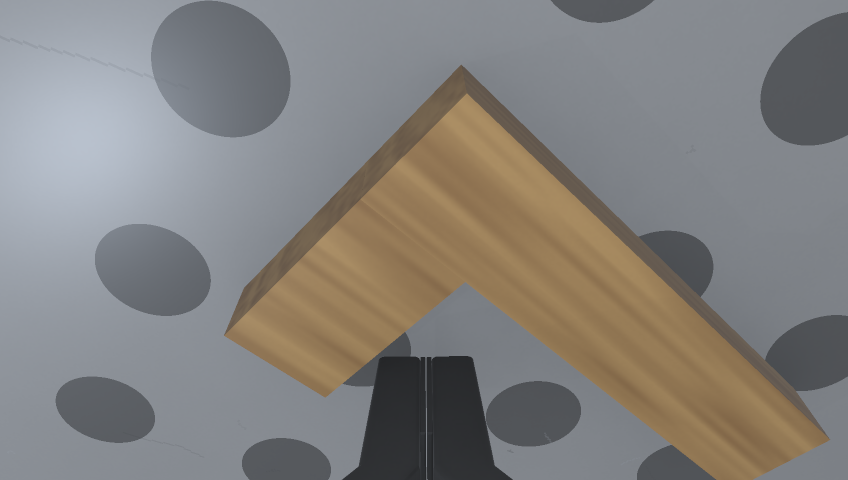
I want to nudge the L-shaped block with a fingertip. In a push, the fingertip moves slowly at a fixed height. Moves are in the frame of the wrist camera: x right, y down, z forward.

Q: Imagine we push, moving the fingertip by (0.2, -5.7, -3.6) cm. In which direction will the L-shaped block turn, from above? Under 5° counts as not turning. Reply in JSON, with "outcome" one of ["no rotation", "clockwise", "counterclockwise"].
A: {"outcome": "clockwise"}

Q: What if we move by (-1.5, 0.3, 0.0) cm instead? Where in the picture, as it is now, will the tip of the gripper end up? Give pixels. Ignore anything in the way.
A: (361, 407)

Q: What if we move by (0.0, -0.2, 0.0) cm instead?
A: (426, 384)
